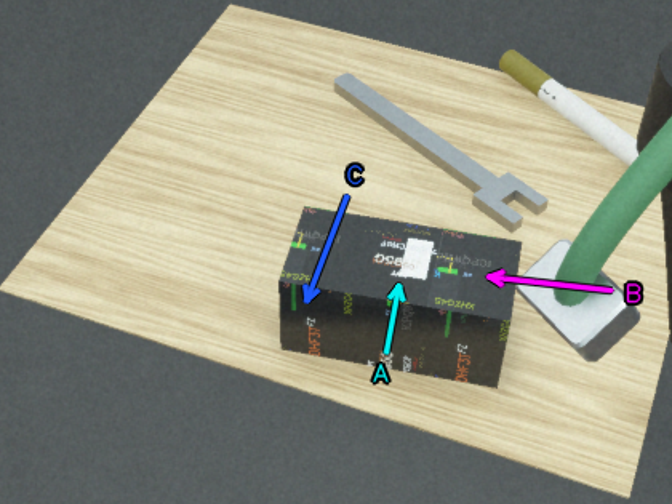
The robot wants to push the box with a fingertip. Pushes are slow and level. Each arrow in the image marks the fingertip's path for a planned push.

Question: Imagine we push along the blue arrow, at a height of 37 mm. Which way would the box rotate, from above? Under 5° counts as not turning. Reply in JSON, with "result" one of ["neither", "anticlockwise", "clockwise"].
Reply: {"result": "anticlockwise"}
